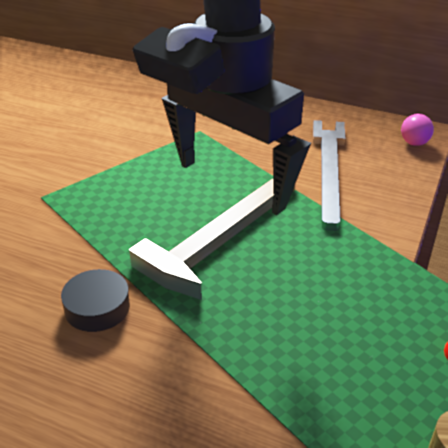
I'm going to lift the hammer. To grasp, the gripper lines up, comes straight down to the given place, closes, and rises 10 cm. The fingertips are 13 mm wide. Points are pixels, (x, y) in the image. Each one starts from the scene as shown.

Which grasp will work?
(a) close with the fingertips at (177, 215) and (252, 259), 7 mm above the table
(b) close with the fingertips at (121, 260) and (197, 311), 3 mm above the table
(a)
